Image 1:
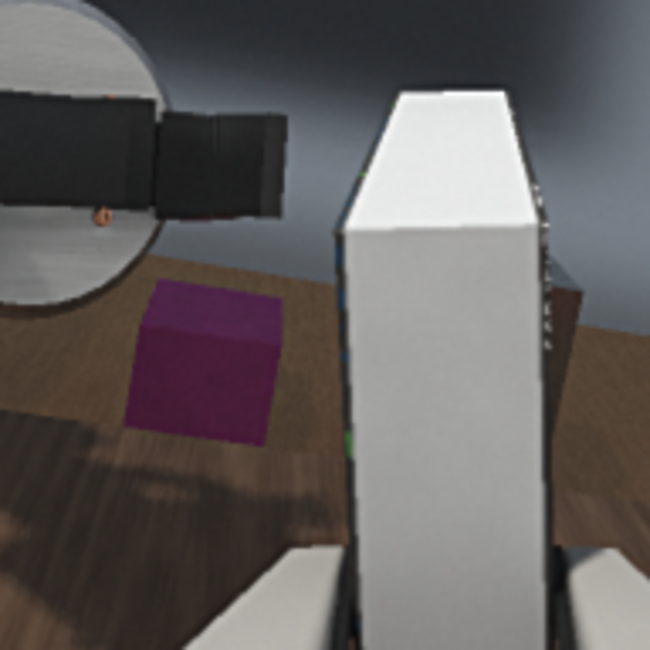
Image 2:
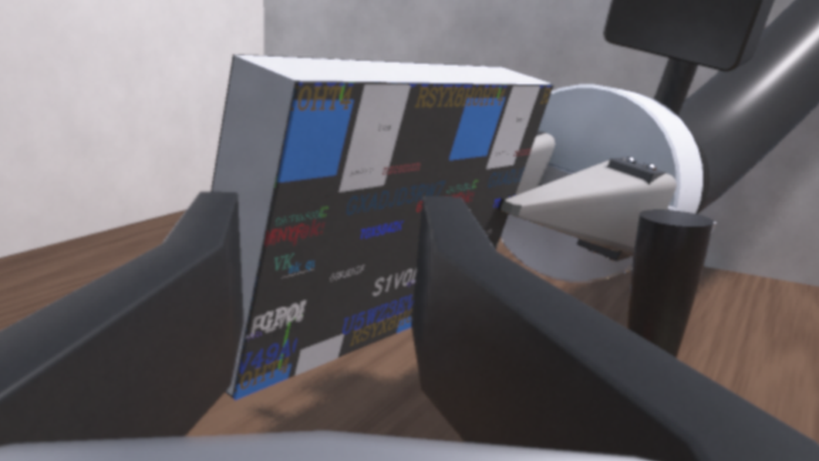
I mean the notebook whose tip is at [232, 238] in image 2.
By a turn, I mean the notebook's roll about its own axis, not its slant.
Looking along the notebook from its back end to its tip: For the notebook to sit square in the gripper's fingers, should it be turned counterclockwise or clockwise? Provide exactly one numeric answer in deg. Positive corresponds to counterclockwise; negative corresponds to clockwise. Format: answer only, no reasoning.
-2
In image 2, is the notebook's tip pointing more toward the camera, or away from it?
toward
